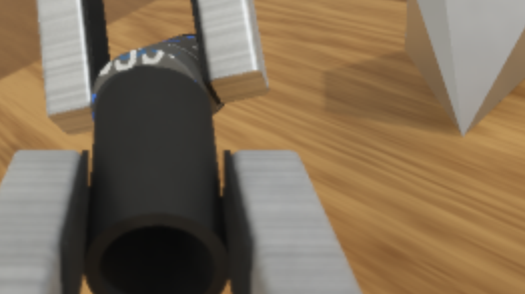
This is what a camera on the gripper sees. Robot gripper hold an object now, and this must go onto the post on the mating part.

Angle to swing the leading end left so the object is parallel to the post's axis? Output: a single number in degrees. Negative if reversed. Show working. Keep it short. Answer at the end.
Leading end at (153, 116)
30 mm back along its center line: (155, 221)
If it were straight, that would be at (118, 141)
The difference has a component of 33.2 px right
At about 6.45 px/mm, that's 33.2 / 6.45 = 5.1 mm
Its back end leans asin(5.1 / 30) = 10° that way, so its leading end points left
Answer: -10
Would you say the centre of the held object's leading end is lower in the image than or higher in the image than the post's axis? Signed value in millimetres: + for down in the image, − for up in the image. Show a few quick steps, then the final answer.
Leading end at (153, 116), post at (131, 114)
Gap along the axis ≈ 4.8 mm
Pushed straight on, it lands at (158, 113)
Its miss has a component of 1.7 px up in the image
Scale that way ≈ 5.33 px/mm
Offset = 1.7 / 5.33 = 0.3 mm
Answer: -0.3
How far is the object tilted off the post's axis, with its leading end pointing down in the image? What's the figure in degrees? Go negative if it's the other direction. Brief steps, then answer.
Leading end at (153, 116)
30 mm back along its center line: (155, 221)
If it were straight, that would be at (118, 141)
The difference has a component of 82.4 px down in the image
At about 6.44 px/mm, that's 82.4 / 6.44 = 12.8 mm
Its back end leans asin(12.8 / 30) = 25° that way, so its leading end points up in the image
Answer: -25
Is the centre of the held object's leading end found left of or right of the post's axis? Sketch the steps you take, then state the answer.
Leading end at (153, 116), post at (131, 114)
Gap along the axis ≈ 4.8 mm
Pushed straight on, it lands at (158, 113)
Its miss has a component of 26.8 px right
Scale that way ≈ 5.3 px/mm
Offset = 26.8 / 5.3 = 5.1 mm
Answer: Right
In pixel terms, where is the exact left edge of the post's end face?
(97, 113)
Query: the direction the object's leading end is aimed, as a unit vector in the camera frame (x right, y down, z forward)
[0.01, -0.54, 0.84]
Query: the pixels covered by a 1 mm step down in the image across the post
5.3
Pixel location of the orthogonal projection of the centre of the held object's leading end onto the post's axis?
(126, 117)
